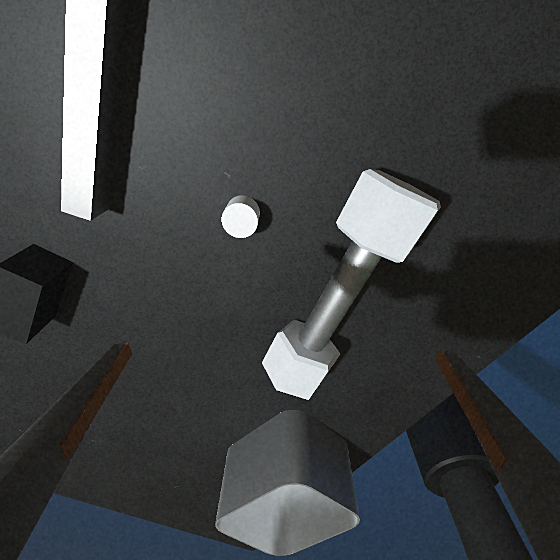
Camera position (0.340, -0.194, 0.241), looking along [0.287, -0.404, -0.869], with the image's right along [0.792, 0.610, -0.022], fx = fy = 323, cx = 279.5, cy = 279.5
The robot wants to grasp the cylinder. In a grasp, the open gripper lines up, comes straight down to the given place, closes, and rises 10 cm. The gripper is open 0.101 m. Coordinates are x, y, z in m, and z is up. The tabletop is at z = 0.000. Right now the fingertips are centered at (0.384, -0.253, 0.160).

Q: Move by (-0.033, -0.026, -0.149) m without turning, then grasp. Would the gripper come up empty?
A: No
